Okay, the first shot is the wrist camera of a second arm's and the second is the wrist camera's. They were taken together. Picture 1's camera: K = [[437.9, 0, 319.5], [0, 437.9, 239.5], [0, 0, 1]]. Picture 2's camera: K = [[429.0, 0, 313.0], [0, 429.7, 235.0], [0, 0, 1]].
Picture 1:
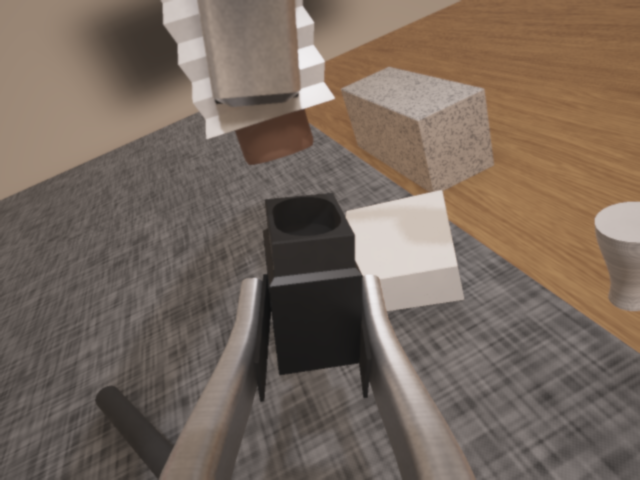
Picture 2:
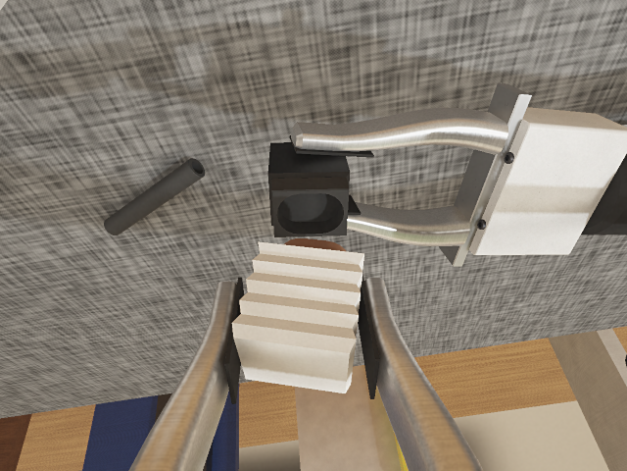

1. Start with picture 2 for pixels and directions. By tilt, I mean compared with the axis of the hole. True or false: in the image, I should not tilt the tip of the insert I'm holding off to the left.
False
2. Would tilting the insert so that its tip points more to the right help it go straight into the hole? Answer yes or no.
no
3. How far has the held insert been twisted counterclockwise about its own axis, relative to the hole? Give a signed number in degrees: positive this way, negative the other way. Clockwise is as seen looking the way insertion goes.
0.2
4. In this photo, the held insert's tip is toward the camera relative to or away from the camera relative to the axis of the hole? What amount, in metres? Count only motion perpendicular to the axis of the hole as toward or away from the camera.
away, 0.0056 m
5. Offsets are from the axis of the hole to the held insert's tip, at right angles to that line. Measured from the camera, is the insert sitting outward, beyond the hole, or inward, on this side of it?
Outward
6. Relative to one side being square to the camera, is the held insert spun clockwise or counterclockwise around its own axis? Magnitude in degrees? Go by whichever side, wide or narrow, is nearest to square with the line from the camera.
counterclockwise, 7.7°
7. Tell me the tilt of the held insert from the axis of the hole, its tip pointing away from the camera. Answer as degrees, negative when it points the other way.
-12.3
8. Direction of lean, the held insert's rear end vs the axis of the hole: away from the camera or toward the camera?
away
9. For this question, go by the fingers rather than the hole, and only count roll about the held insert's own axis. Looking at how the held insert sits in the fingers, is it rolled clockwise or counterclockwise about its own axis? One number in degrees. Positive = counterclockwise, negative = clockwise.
1.2
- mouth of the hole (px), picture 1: (305, 214)
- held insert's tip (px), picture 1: (280, 152)
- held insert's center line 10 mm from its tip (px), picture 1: (266, 111)
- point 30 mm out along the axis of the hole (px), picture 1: (299, 96)
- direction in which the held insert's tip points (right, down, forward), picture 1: [0.29, 0.91, 0.30]
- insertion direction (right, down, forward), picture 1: [0.03, 0.88, 0.47]
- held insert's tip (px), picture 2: (315, 255)
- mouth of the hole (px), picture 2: (310, 214)
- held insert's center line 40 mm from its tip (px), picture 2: (293, 364)
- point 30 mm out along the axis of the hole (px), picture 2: (315, 265)
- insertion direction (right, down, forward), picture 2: [-0.05, -0.56, 0.82]
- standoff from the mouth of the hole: 0.0173 m
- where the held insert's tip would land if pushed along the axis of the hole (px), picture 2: (312, 227)
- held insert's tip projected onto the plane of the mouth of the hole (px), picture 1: (285, 217)
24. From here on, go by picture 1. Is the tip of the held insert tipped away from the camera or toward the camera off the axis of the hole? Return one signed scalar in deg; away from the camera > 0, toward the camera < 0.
-10.7
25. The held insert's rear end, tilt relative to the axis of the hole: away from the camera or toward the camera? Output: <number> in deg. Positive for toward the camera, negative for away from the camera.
-10.7
